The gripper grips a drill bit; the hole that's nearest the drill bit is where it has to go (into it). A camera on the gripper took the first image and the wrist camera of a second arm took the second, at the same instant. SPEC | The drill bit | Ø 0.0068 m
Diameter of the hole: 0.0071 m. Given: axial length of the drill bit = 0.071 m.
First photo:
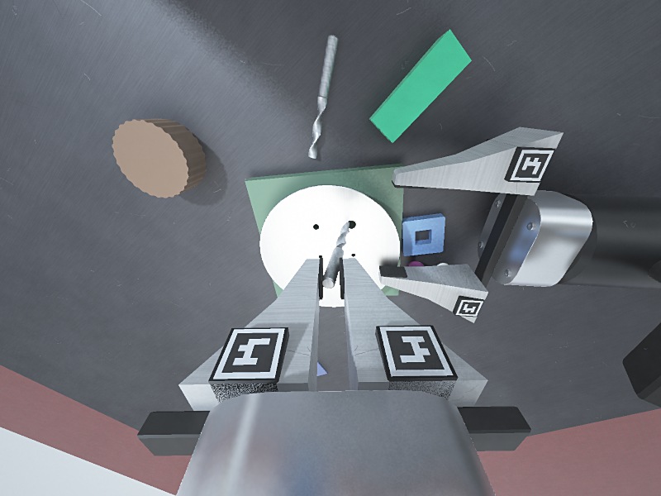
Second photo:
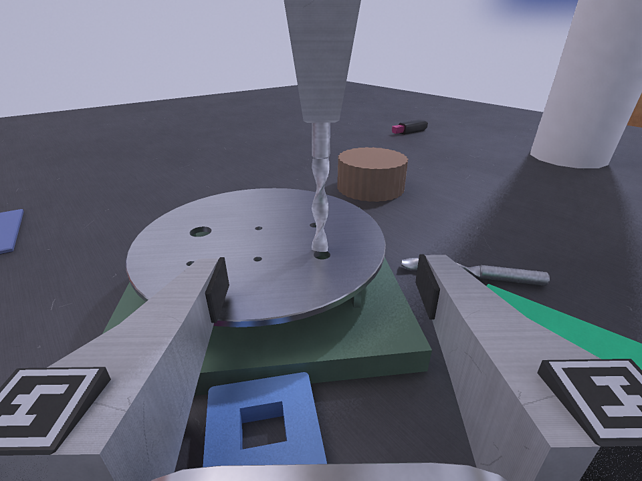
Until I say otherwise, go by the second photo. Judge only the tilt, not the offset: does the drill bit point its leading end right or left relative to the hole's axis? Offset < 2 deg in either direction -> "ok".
ok

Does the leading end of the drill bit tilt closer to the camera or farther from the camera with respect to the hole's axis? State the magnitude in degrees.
Closer, 7 deg

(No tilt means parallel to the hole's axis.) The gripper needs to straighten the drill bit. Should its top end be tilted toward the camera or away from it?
toward

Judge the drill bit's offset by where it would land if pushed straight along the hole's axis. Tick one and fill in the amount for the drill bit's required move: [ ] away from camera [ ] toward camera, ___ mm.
Toward camera, 3 mm

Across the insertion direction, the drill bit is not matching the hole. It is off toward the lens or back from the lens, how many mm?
Back from the lens, 3 mm.
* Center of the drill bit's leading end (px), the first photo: (347, 225)
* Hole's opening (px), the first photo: (351, 224)
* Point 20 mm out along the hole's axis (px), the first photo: (351, 236)
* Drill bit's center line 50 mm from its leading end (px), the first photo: (335, 261)
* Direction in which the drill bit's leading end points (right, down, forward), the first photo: [0.19, -0.48, 0.86]
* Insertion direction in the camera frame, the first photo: [0.07, -0.50, 0.86]
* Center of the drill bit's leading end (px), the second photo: (319, 250)
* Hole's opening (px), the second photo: (322, 254)
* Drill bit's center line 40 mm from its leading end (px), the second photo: (320, 154)
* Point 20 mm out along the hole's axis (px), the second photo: (322, 211)
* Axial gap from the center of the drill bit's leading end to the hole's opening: 0 mm
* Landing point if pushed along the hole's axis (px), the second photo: (319, 250)
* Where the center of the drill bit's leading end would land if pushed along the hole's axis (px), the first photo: (347, 225)
